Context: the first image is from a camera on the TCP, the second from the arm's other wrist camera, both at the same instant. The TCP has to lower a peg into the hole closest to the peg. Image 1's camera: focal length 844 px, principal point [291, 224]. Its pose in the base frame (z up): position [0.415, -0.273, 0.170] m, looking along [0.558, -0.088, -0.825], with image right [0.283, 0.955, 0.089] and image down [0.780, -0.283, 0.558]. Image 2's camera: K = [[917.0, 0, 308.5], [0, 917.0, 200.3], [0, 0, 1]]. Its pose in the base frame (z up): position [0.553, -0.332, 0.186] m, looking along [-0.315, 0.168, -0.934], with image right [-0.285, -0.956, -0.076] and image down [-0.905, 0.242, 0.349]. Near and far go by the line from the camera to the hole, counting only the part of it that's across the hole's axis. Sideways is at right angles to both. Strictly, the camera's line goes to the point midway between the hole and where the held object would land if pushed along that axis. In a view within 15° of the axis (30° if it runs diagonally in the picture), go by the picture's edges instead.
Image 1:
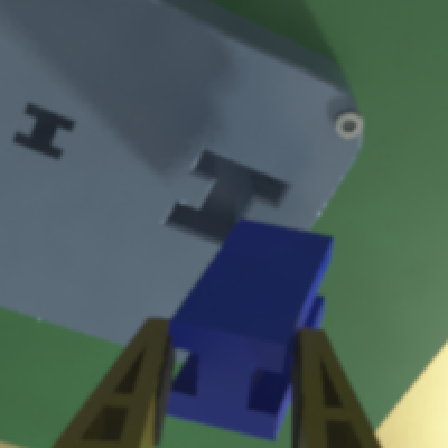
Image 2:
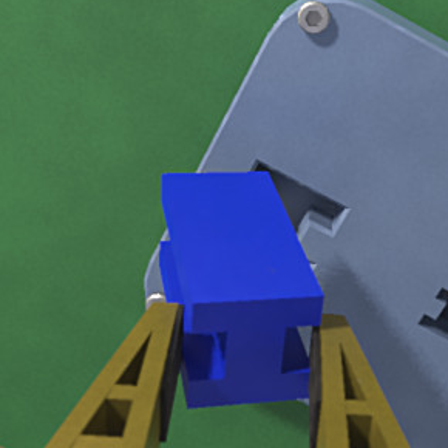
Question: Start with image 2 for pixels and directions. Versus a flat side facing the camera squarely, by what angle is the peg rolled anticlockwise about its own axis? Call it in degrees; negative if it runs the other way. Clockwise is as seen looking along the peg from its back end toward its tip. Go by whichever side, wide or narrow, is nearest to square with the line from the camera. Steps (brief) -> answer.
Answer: Across its tip, its midline runs from [160, 220] to [263, 217]
Square to the camera, that would run from [162, 234] to [262, 203]
So it's rolled about 18° clockwise
Final answer: -18
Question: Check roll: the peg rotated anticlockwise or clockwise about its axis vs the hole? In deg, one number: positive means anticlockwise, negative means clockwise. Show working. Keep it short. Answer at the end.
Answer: Across its tip, its midline runs from [160, 220] to [263, 217]
Matched to the hole, that would run from [165, 202] to [258, 234]
So it's rolled about 23° anticlockwise
Final answer: 23
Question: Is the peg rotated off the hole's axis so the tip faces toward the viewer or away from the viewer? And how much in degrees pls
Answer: Toward, 2 degrees
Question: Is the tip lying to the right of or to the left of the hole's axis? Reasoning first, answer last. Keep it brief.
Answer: Tip at [212, 218], hole at [279, 227]
Gap along the axis ≈ 12.9 mm
Pushed straight in, it lands at [225, 192]
Its miss has a component of 62.4 px to the left
Scale that way ≈ 5.57 px/mm
Offset = 62.4 / 5.57 = 11.2 mm
Final answer: Left
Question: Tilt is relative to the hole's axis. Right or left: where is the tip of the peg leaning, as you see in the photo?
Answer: left
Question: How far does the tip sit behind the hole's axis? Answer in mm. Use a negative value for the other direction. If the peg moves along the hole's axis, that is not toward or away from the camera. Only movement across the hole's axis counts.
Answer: -2.7
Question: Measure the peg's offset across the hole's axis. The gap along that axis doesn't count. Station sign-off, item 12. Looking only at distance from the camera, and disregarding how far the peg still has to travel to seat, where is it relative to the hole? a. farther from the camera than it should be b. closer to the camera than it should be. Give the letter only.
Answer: b
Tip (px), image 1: [282, 268]
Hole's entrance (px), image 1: [226, 203]
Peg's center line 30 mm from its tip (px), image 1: [235, 359]
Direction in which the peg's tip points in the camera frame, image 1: [0.23, -0.41, 0.88]
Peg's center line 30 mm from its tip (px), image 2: [246, 326]
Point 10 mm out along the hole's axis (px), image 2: [272, 249]
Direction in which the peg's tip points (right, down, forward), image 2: [-0.24, -0.48, 0.84]
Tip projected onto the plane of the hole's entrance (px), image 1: [276, 229]
